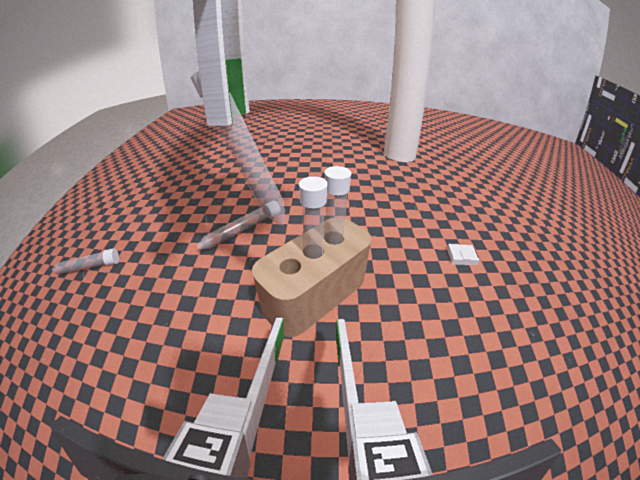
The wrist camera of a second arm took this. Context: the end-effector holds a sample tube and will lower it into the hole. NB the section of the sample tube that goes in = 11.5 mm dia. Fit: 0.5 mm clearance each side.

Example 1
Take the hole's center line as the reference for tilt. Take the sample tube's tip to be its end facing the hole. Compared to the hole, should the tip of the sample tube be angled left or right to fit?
Left.
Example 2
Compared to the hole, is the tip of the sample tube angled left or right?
Right.
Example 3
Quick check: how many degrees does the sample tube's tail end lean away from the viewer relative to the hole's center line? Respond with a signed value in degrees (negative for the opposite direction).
13
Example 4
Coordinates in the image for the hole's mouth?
(290, 265)
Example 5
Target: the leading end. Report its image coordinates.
(282, 224)
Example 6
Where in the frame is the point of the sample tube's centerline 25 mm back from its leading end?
(259, 181)
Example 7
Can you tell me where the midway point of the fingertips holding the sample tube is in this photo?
(229, 118)
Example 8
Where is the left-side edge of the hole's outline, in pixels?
(279, 266)
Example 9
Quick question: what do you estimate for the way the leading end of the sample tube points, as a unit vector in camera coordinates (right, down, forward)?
[0.37, 0.78, 0.50]
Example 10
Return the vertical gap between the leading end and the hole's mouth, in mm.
29.1
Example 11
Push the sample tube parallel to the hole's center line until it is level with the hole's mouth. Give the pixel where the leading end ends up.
(286, 263)
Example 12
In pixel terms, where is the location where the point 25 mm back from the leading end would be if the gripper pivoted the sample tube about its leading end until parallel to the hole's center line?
(278, 180)
